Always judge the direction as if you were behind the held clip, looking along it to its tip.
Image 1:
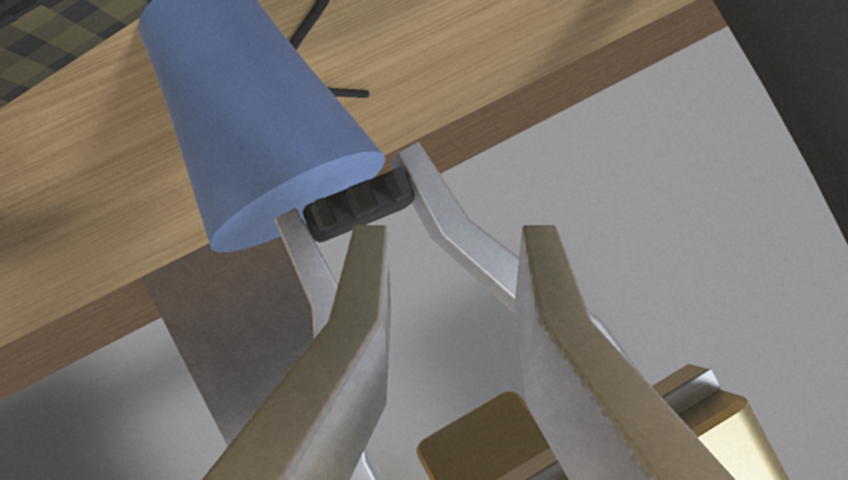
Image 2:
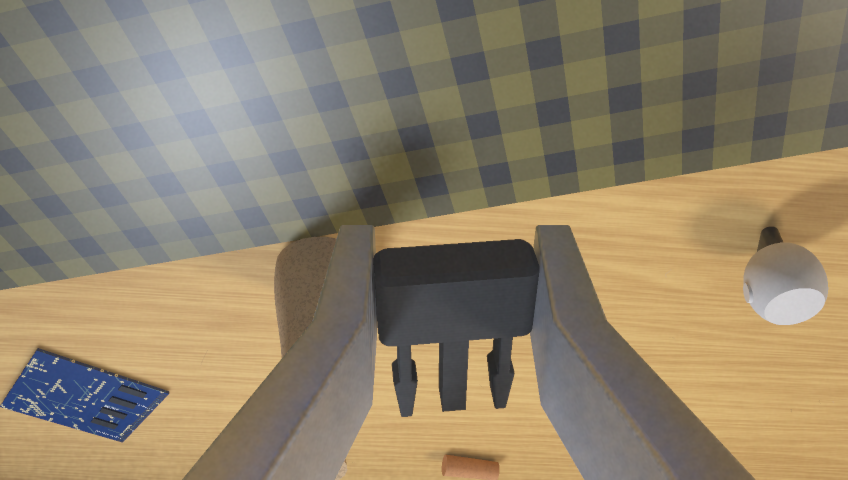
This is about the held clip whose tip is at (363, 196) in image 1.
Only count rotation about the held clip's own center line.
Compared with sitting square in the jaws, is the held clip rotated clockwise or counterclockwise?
counterclockwise
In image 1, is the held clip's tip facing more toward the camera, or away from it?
toward
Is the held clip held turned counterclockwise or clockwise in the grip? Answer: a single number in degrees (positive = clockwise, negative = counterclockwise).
-6
